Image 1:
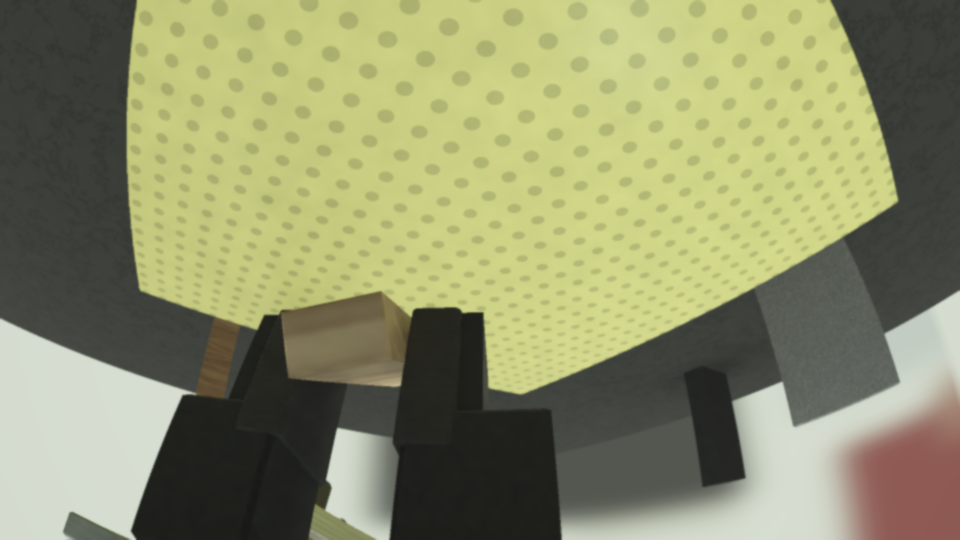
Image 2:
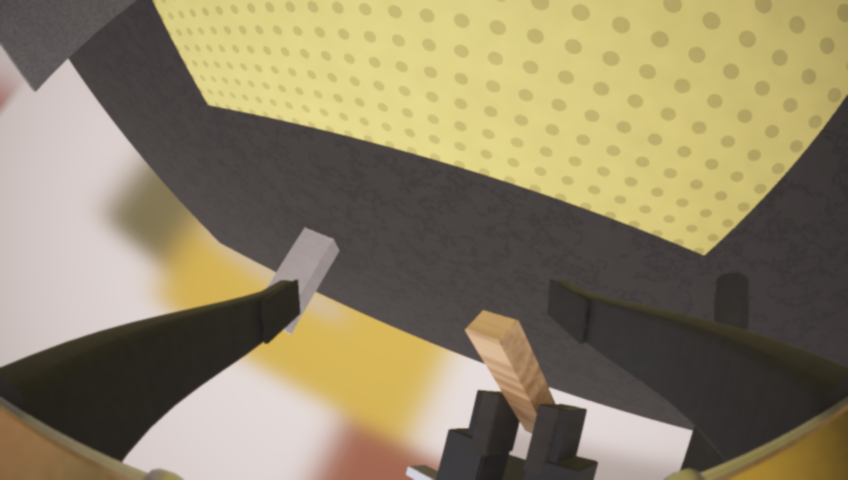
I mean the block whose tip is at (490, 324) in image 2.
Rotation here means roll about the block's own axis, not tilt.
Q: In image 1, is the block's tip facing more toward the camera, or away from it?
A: away
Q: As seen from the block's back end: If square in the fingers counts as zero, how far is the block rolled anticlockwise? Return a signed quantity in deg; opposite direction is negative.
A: +11
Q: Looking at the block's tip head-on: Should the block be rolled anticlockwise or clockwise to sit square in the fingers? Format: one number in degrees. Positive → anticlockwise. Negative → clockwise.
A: +11
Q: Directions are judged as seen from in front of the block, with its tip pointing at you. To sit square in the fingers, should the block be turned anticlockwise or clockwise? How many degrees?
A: anticlockwise, 11°
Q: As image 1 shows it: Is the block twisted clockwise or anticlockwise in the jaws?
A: anticlockwise
